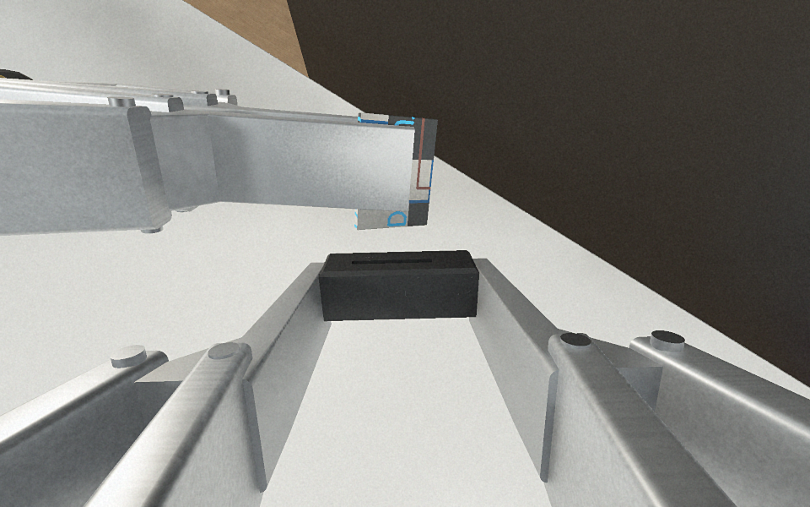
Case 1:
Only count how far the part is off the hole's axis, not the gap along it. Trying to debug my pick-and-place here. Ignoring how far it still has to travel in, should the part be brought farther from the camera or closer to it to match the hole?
Closer

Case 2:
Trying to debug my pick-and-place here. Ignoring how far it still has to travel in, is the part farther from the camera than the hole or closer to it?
Farther

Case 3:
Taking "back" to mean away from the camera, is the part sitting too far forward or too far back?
too far back

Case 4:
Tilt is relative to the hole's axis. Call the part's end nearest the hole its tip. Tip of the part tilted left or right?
Left

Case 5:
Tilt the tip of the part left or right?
Right

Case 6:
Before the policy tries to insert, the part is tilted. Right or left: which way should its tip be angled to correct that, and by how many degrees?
Right, 6 degrees

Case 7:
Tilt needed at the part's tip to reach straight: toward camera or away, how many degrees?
Away, 3°

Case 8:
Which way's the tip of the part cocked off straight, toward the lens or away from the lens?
Toward

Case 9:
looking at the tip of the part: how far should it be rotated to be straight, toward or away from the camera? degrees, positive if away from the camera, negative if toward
+3°
